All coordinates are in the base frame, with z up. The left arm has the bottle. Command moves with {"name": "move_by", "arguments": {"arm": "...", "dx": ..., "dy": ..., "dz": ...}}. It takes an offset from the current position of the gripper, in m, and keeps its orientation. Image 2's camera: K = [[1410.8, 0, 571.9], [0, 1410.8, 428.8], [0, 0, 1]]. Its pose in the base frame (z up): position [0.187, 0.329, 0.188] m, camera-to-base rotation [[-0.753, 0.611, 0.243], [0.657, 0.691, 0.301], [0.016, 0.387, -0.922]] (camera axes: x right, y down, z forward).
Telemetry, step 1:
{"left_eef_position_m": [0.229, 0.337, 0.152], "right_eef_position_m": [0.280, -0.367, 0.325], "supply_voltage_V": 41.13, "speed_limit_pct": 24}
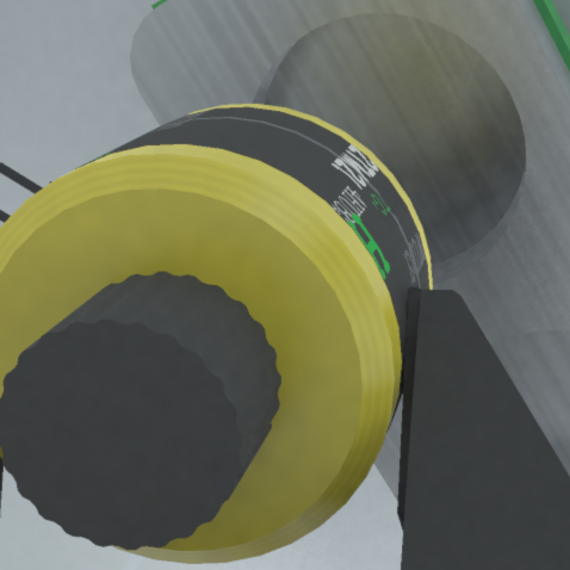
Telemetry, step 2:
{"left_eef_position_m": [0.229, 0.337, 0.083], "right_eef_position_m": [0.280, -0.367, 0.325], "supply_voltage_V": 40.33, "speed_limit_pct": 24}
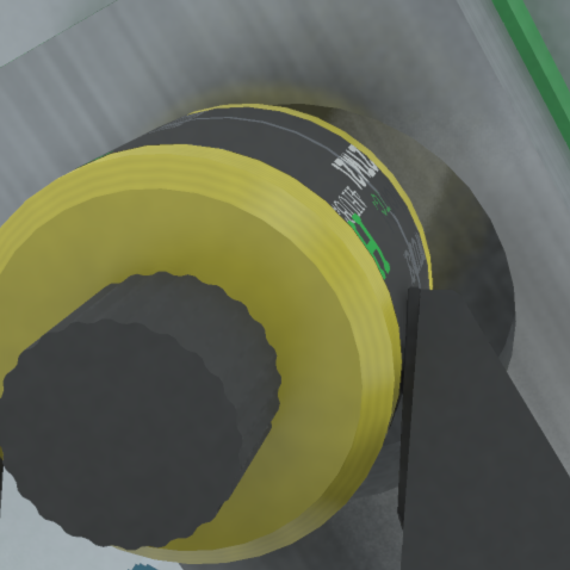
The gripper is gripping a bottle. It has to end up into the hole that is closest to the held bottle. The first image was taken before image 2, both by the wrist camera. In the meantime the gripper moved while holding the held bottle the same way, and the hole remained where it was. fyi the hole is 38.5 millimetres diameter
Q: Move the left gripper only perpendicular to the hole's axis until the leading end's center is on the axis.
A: {"name": "move_by", "arguments": {"arm": "left", "dx": 0.000, "dy": 0.005, "dz": 0.000}}
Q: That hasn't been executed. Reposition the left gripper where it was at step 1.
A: {"name": "move_by", "arguments": {"arm": "left", "dx": 0.000, "dy": 0.000, "dz": 0.069}}
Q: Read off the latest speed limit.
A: 24%
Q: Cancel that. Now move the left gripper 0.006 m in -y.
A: {"name": "move_by", "arguments": {"arm": "left", "dx": 0.000, "dy": -0.006, "dz": 0.000}}
